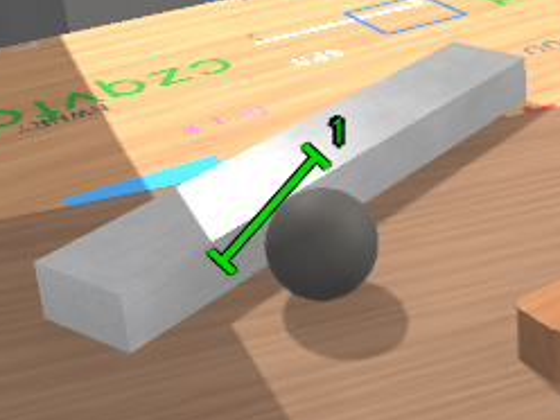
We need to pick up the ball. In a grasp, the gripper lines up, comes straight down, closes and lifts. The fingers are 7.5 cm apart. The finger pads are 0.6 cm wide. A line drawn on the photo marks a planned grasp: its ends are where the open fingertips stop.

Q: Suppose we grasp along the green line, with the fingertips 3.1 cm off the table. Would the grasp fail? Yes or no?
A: Yes
